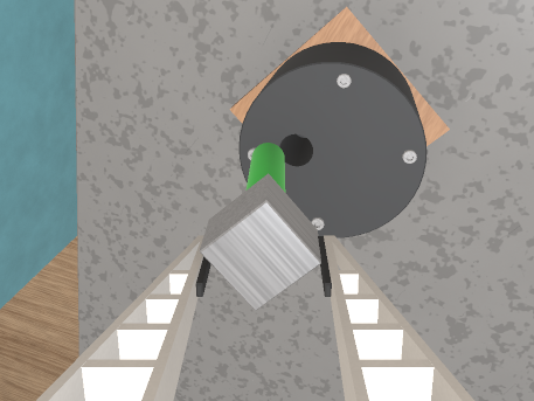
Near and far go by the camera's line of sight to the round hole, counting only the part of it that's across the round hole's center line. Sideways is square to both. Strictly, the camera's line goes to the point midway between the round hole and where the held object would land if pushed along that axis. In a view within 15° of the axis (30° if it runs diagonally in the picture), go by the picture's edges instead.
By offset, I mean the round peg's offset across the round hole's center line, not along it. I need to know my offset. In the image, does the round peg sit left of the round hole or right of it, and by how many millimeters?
Left of it, 10.6 mm

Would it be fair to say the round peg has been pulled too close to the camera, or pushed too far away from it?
pushed

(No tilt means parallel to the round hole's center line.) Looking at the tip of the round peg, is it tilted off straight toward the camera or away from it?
Away

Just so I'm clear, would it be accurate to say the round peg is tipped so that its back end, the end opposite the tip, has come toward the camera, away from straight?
Yes

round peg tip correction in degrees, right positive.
7

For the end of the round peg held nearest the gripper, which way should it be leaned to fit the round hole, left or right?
left
